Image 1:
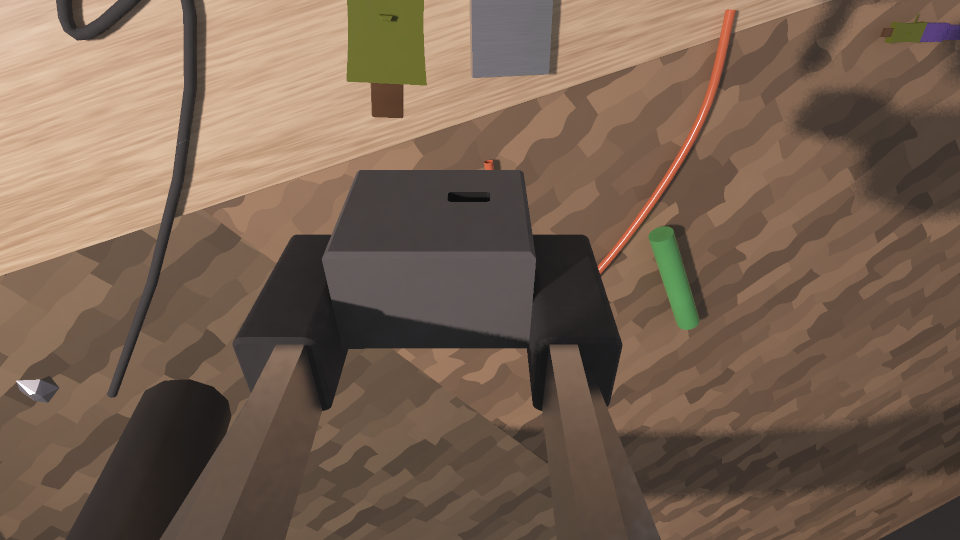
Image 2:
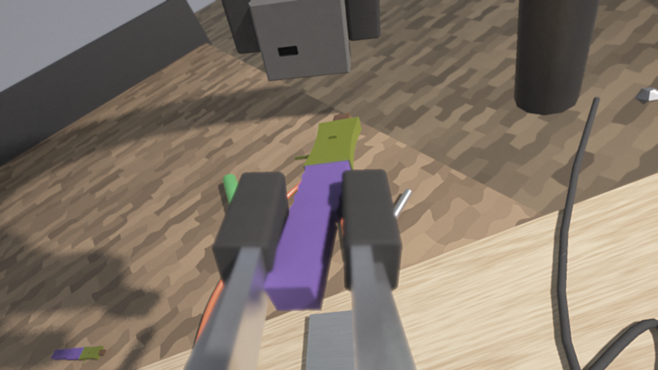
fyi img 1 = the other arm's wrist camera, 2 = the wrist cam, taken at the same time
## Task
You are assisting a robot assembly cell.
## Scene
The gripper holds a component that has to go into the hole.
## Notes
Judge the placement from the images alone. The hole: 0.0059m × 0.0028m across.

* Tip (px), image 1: (387, 115)
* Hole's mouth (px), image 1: (468, 196)
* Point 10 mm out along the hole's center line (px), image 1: (467, 127)
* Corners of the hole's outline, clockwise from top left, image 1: (448, 191), (489, 191), (490, 201), (447, 201)
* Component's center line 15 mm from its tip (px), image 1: (386, 18)
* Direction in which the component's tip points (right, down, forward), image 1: [-0.10, 0.77, 0.64]
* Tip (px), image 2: (342, 116)
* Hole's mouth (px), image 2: (287, 51)
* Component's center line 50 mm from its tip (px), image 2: (311, 231)
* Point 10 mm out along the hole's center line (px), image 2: (282, 64)
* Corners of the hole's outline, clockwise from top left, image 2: (277, 47), (296, 45), (298, 54), (279, 57)
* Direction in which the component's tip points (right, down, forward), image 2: [0.16, -0.63, 0.76]
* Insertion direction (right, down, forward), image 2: [0.06, -0.65, 0.76]
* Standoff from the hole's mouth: 3.5 mm
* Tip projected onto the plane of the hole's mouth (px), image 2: (343, 111)
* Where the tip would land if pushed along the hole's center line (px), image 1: (389, 135)

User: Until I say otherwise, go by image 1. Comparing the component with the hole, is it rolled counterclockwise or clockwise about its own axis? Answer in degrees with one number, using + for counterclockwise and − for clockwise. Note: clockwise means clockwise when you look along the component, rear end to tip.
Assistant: 8

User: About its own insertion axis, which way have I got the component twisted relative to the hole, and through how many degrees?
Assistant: Counterclockwise, through 8 degrees.

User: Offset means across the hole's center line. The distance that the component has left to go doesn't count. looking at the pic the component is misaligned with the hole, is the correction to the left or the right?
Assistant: to the right

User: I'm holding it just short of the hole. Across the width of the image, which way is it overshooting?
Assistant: To the left.

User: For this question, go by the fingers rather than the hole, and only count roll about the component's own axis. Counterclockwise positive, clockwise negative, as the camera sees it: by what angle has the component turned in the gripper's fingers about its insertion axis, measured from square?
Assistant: 13°

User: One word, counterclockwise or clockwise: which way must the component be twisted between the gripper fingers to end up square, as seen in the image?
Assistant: clockwise

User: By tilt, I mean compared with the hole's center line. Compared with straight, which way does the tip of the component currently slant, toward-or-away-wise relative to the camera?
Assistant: Away from the camera

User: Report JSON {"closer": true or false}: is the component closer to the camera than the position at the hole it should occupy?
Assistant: {"closer": false}

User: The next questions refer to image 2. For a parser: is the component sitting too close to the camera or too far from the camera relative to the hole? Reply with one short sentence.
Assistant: It is too far from the camera.
